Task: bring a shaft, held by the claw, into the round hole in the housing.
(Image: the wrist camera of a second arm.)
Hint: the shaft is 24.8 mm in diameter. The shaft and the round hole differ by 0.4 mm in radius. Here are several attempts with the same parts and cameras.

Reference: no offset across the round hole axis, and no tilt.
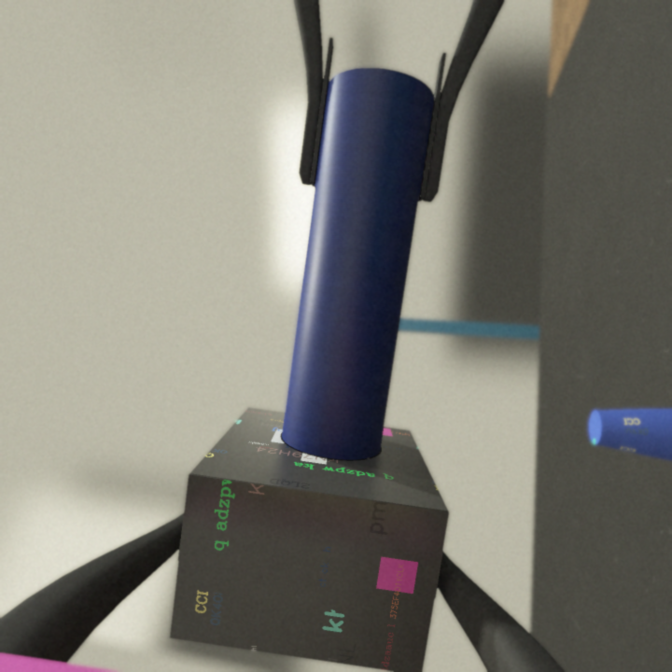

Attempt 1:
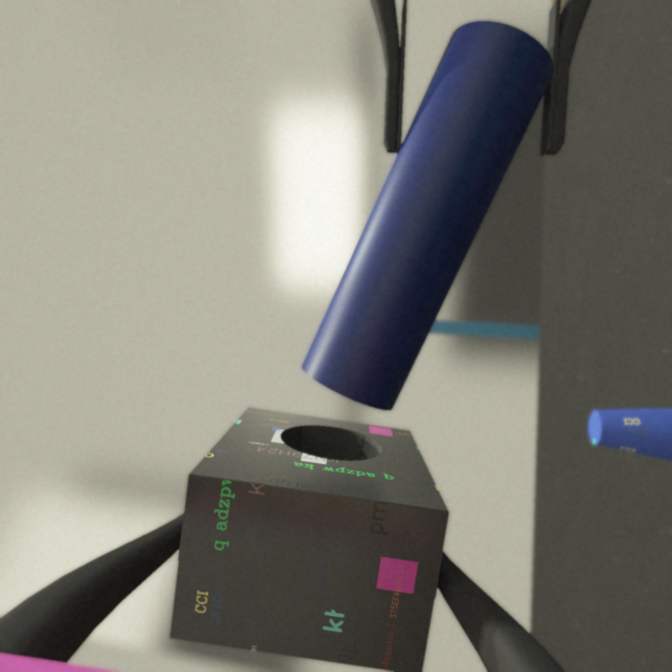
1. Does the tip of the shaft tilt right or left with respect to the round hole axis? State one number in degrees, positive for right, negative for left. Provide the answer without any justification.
-17
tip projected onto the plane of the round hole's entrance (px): (339, 442)
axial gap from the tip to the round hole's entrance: 14.3 mm
